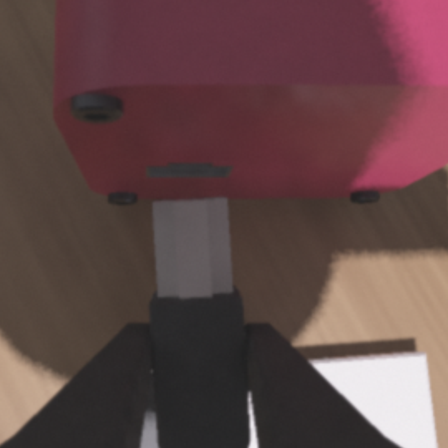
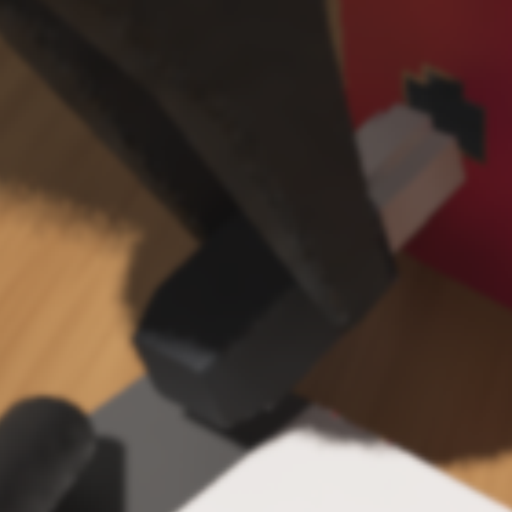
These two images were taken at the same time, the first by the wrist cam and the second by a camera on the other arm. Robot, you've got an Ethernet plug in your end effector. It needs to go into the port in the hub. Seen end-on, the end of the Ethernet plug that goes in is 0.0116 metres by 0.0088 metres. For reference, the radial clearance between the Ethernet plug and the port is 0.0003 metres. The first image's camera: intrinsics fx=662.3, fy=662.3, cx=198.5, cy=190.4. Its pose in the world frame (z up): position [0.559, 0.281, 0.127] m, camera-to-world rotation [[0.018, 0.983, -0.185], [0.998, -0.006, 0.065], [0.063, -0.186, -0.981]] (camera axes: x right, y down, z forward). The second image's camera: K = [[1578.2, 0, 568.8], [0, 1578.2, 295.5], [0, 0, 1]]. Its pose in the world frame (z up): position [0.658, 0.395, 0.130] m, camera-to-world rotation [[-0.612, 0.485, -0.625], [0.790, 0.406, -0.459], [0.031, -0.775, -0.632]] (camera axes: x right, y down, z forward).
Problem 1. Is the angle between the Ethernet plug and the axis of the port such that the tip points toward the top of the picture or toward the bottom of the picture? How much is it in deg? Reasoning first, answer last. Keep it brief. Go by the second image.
Tip at (423, 143)
30 mm back along its center line: (258, 304)
If it were straight, that would be at (239, 260)
The difference has a component of 48.0 px toward the bottom of the picture
At about 9.16 px/mm, that's 48.0 / 9.16 = 5.2 mm
Its tail end leans asin(5.2 / 30) = 10° that way, so its tip points toward the top of the picture
=> Up, 10°
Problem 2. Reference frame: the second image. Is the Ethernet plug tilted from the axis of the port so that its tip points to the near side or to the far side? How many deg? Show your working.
If it were straight, the Ethernet plug would be seen about 52° from end-on
It's seen about 58° from end-on
Its tail end leans 58 - 52 = 6° to the far side, so its tip points to the near side
=> Near side, 6°
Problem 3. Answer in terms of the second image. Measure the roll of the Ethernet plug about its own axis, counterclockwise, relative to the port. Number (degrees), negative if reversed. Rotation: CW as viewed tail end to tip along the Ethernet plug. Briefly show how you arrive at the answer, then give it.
Across its tip, its midline runs from (387, 130) to (461, 157)
Matched to the port, that would run from (386, 128) to (461, 160)
So it's rolled about 4° counterclockwise
=> +4
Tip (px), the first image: (189, 199)
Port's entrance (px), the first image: (188, 172)
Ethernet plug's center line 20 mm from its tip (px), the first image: (197, 324)
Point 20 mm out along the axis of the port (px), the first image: (190, 300)
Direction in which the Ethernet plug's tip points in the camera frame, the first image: [-0.06, -1.00, -0.01]
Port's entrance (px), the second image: (444, 117)
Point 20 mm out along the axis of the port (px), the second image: (328, 190)
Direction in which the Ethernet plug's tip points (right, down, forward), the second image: [0.56, -0.64, 0.52]
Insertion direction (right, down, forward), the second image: [0.61, -0.49, 0.62]
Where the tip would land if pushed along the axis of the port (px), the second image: (445, 129)
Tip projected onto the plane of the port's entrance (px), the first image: (189, 174)
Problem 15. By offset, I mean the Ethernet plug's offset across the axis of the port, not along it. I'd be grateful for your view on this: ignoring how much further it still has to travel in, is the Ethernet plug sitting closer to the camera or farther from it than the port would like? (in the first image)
farther
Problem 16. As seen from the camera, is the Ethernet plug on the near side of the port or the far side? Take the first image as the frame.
far
